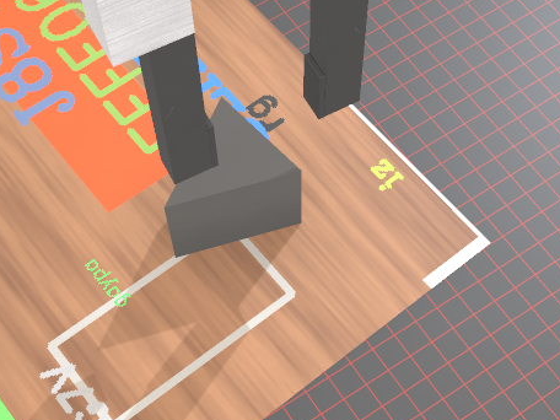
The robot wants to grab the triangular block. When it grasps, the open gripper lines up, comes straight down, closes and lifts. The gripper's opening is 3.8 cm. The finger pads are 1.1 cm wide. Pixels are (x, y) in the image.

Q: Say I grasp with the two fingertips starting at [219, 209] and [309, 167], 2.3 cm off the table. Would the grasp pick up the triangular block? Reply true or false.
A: false
